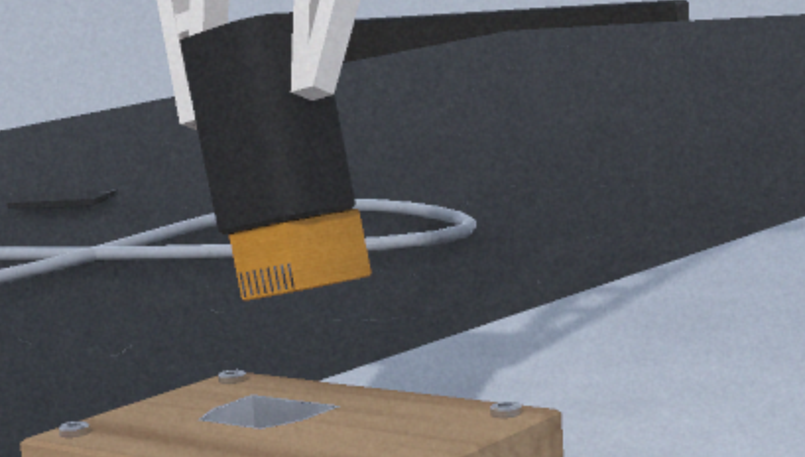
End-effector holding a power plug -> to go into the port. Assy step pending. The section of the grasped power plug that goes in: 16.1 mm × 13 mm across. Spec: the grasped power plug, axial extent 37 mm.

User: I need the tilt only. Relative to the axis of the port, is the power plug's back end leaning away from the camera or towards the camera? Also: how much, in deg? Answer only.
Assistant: away, 9 degrees
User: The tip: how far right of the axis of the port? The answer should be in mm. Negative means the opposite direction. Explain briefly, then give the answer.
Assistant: Tip at x=301, y=289, port at x=262, y=412
Gap along the axis ≈ 16.9 mm
Pushed straight in, it lands at x=311, y=403
Its miss has a component of 49.3 px right
Scale that way ≈ 6.91 px/mm
Offset = 49.3 / 6.91 = 7.1 mm
Answer: +7.1
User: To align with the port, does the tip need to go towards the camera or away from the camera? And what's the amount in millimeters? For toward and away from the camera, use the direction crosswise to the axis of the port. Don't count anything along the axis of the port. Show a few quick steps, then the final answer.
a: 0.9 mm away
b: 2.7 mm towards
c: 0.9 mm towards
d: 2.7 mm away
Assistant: Tip at x=301, y=289, port at x=262, y=412
Gap along the axis ≈ 16.9 mm
Pushed straight in, it lands at x=311, y=403
Its miss has a component of 4.5 px away from the camera
Scale that way ≈ 1.68 px/mm
Offset = 4.5 / 1.68 = 2.7 mm
Answer: b
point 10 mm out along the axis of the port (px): x=256, y=344
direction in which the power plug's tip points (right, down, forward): [0.19, 0.97, 0.11]
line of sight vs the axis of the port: 76 degrees
